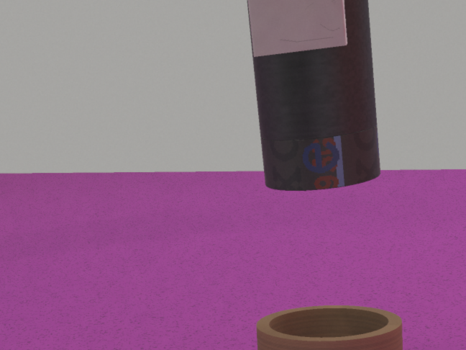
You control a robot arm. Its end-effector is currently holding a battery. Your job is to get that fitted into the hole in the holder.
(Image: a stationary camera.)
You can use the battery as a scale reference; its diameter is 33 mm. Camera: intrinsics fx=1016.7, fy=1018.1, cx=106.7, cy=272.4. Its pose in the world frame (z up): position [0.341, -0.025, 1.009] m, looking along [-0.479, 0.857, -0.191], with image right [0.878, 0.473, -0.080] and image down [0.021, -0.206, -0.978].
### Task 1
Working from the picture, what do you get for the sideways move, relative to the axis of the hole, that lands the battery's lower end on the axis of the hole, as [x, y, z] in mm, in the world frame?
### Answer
[0.4, -1.3, 0.0]

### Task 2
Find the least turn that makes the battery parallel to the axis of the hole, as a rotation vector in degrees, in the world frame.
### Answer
[-4, 1, 0]

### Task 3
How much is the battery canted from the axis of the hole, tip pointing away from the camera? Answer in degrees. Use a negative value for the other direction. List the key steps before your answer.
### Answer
If it were straight, the battery would be seen about 83° from end-on
It's seen about 80° from end-on
Its upper end leans 83 - 80 = 3° towards the camera, so its tip points away from the camera
So: 3

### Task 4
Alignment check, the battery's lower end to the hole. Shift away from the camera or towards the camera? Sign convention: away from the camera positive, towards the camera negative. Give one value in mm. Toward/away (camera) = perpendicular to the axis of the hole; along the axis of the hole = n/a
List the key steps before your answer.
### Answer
Tip at (322, 179), hole at (328, 322)
Gap along the axis ≈ 42.4 mm
Pushed straight in, it lands at (328, 320)
Its miss has a component of 1.1 px away from the camera
Scale that way ≈ 0.83 px/mm
Offset = 1.1 / 0.83 = 1.3 mm
So: -1.3

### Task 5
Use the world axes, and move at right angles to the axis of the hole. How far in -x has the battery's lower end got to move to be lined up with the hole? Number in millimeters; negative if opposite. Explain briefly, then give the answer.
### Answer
Move right ≈ 0.0 mm, along [0.96, 0.29, 0.00]
Move away from the camera ≈ -1.3 mm, along [-0.29, 0.96, 0.00]
x: 0.0 × 0.96 + -1.3 × -0.29 = 0.4 mm
So: -0.4

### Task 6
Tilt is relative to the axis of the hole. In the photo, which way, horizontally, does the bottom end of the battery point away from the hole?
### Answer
Right

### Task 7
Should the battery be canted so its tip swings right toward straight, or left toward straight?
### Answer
Left

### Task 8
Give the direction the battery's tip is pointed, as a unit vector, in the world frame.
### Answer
[0.02, 0.07, -1.00]

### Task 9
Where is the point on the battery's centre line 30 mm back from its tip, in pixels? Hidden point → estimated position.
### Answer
(313, 76)

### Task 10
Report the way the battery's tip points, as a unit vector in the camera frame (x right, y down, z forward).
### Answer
[0.14, 0.96, 0.24]

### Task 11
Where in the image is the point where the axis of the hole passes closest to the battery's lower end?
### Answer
(322, 180)
